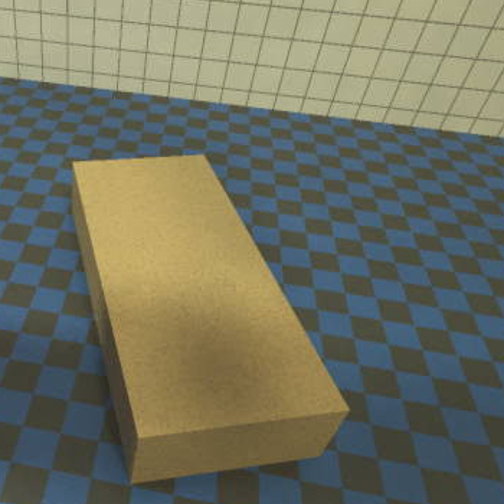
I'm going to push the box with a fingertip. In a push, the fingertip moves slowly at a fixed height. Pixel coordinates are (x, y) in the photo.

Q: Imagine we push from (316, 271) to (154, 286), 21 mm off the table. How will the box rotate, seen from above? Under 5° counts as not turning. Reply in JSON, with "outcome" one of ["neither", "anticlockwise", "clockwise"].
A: {"outcome": "neither"}

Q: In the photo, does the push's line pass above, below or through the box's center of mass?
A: Through it

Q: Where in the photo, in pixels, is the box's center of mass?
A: (175, 284)

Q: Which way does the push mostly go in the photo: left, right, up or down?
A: left
